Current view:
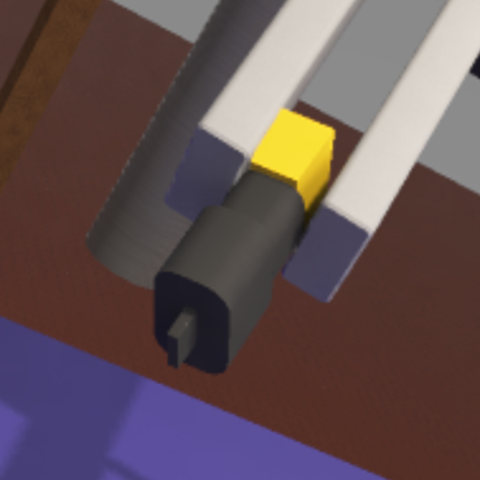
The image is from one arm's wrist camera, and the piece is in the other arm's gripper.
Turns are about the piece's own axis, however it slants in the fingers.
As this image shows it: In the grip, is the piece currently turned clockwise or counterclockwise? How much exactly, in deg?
counterclockwise, 16.0°
